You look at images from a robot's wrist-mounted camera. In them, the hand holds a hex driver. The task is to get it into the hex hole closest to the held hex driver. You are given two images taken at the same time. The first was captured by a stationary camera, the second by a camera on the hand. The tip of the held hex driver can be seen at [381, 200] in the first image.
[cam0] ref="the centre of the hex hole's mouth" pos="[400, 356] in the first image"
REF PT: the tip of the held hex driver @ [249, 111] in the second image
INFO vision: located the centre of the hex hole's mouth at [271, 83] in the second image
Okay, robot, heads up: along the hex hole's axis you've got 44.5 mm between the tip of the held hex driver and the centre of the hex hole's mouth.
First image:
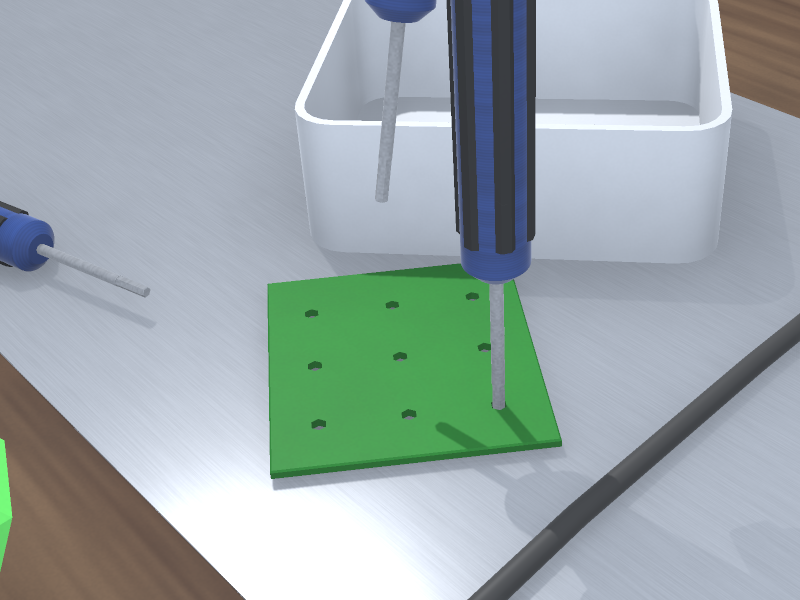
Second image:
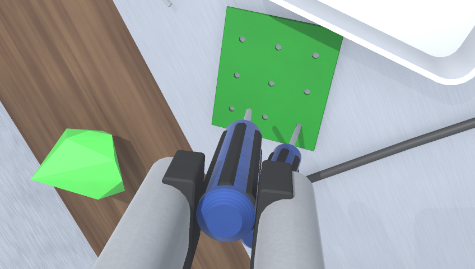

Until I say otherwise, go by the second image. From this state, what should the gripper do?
Tilt the hex driver's back end 11° left and 8° down in the image, pivoting on its tip. Roll it 4° clockwise, as seen from its back end. Move the hex driver 1.4 mm right. Then push it straight in.
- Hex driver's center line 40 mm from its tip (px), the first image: [398, 20]
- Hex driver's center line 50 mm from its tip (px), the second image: [241, 143]
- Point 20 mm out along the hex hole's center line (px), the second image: [263, 95]
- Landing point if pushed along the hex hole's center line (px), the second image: [268, 83]
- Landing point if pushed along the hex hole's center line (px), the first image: [394, 357]
